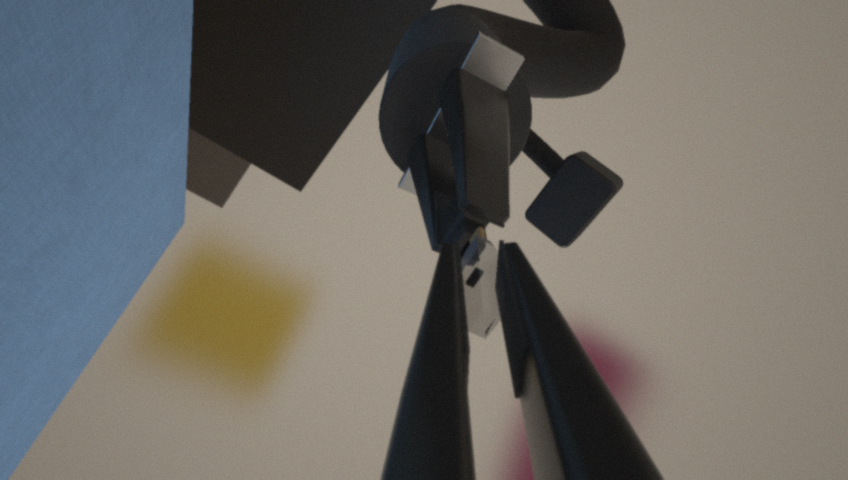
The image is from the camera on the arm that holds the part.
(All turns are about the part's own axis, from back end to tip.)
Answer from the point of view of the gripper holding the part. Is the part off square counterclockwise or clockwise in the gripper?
Clockwise
